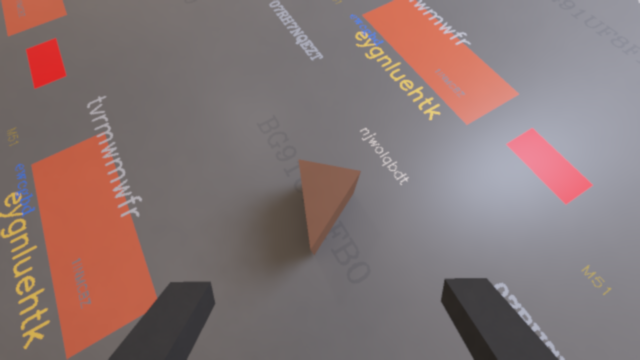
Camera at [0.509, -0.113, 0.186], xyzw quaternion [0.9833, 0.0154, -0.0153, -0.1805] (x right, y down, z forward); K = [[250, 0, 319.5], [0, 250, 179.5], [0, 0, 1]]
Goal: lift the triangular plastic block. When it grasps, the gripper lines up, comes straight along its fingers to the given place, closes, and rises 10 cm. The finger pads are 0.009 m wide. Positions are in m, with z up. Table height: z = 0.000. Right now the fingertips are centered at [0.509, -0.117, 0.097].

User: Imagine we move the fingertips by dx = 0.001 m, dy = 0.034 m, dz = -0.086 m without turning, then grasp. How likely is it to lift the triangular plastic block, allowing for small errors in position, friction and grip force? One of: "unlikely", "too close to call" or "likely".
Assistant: likely
